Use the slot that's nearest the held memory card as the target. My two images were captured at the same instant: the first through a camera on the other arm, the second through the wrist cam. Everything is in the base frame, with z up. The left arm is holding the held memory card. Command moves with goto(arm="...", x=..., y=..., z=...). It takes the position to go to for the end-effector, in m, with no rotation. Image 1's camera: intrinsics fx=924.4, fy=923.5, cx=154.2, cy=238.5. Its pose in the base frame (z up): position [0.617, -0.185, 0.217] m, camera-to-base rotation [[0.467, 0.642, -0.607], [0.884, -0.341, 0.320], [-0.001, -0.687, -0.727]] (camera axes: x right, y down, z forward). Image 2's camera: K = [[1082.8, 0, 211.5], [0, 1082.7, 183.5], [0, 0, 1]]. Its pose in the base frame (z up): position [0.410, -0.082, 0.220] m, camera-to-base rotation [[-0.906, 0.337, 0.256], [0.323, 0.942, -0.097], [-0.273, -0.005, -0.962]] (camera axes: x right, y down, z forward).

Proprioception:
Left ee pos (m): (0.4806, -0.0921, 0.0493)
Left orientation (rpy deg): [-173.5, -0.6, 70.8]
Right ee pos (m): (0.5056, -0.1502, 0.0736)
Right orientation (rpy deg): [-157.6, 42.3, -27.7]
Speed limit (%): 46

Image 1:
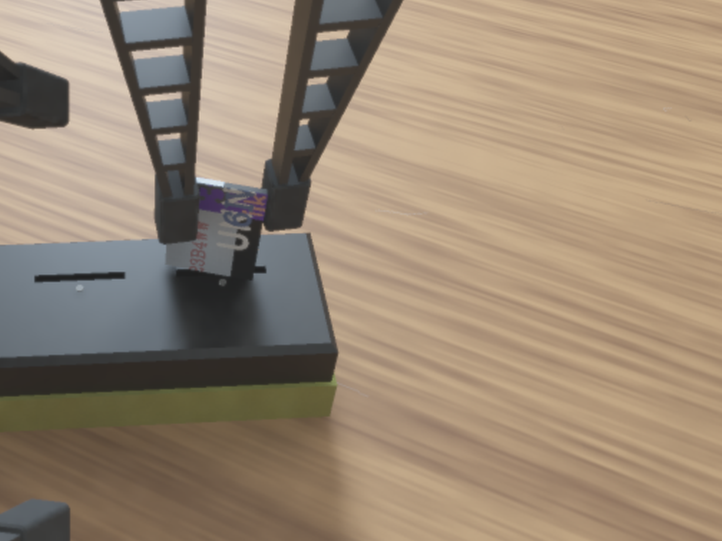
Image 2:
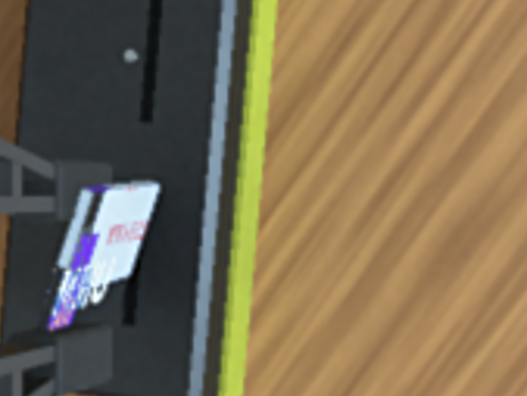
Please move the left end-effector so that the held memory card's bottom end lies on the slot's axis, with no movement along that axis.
goto(arm="left", x=0.4820, y=-0.0891, z=0.0493)
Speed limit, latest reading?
46%
